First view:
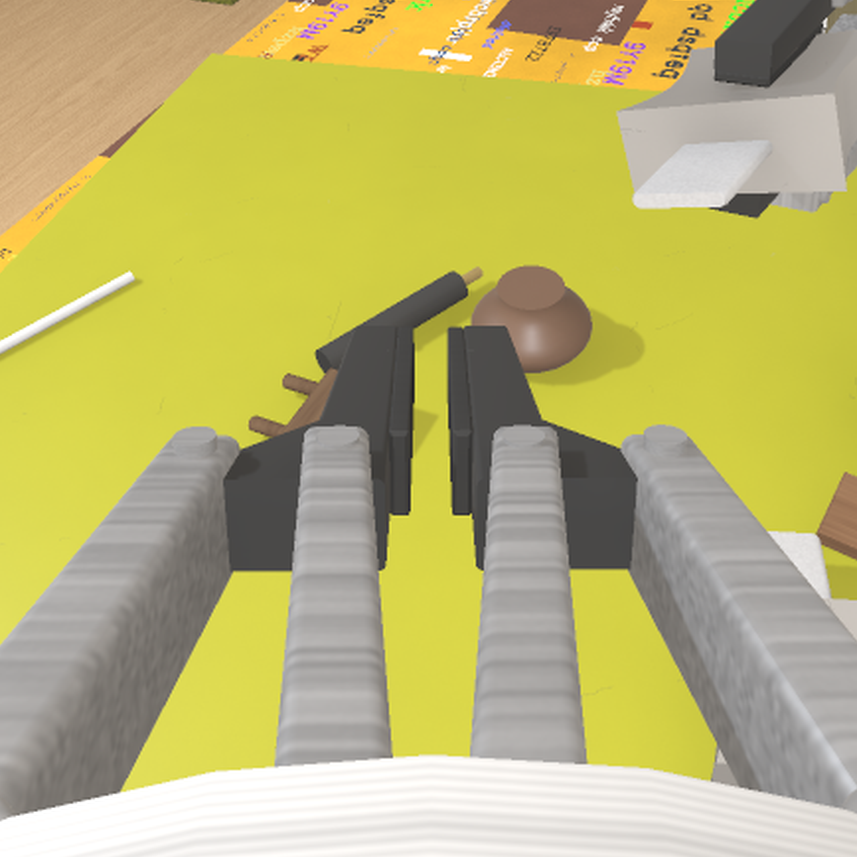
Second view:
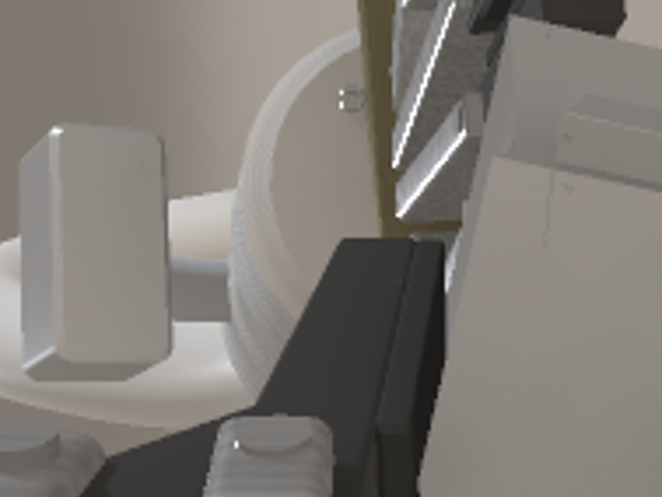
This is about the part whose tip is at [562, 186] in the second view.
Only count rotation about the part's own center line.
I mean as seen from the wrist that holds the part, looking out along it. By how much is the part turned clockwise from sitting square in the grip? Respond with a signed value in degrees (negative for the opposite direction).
+13
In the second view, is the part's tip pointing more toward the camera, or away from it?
away
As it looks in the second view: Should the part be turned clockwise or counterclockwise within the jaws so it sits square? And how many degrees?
13 degrees counterclockwise
